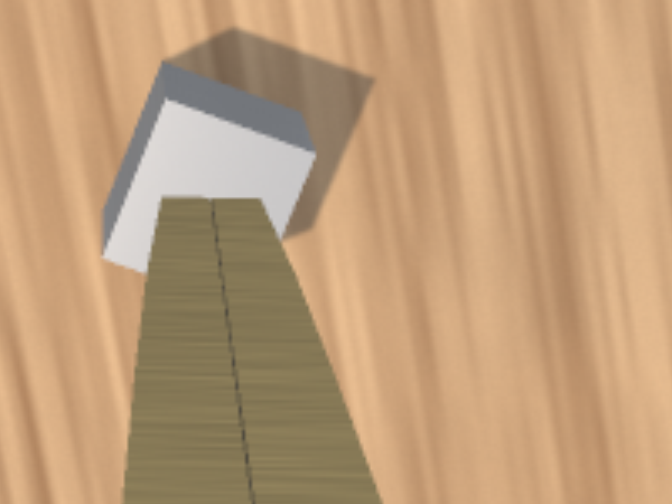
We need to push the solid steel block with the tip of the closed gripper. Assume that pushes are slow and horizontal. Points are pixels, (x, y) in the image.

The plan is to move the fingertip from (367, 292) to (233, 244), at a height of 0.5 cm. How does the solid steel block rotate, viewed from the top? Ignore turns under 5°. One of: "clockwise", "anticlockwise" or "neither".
clockwise

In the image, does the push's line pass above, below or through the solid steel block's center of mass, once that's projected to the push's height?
Below it

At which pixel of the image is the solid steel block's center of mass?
(204, 182)

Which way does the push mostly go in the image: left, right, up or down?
left
